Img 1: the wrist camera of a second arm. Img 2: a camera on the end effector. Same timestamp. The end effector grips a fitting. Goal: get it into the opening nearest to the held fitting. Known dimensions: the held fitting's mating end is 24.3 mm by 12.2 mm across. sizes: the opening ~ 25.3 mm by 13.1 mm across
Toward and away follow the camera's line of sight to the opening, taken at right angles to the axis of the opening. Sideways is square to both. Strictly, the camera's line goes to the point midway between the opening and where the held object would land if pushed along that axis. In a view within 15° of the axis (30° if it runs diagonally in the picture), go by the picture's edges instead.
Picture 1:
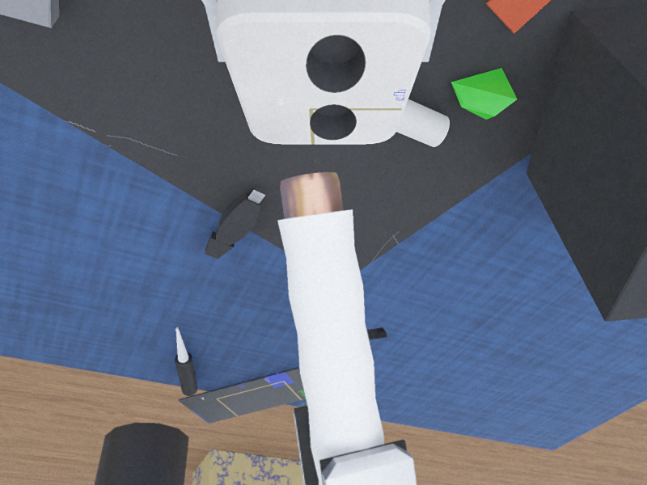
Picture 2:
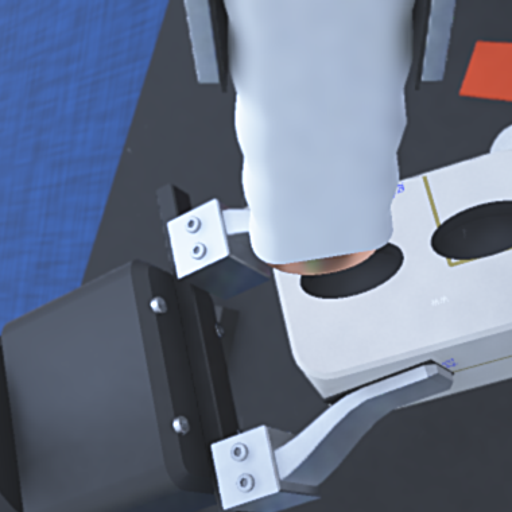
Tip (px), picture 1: (308, 178)
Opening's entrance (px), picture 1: (335, 66)
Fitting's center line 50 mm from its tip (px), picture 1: (342, 414)
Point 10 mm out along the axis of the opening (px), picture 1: (335, 109)
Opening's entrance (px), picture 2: (351, 269)
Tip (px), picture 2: (321, 249)
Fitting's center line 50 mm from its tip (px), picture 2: (320, 58)
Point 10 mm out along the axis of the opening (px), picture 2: (344, 252)
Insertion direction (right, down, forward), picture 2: [0.21, 0.24, 0.95]
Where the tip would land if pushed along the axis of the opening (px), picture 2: (342, 295)
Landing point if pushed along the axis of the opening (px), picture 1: (309, 58)
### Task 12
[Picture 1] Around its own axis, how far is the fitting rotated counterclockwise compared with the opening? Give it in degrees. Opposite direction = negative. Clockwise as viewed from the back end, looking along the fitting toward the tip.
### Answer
-2
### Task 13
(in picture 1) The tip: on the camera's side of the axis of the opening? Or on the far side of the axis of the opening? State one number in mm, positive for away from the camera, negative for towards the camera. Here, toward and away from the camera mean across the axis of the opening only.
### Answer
-3.4
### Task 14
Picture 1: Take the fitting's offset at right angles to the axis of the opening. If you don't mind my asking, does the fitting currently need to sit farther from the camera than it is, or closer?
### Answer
farther
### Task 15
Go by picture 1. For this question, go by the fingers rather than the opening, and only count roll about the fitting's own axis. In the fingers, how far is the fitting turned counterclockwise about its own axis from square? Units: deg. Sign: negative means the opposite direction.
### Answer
10
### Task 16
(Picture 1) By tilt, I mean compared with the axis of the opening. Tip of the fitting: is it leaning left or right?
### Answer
Left.
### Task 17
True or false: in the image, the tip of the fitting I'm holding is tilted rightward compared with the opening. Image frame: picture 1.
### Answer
False
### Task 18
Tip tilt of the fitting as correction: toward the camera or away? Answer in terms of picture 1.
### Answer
As correction, the tip should be tilted 13° away from the camera.
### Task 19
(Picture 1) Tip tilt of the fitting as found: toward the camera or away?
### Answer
As found, the tip is tilted 13° toward the camera.
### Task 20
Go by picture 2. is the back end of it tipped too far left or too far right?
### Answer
right
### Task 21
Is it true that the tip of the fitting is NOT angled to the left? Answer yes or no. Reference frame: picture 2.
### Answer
no
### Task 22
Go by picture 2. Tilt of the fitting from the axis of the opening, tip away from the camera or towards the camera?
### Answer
Towards
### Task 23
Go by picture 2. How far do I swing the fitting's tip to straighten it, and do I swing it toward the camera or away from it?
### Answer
6°, away from the camera
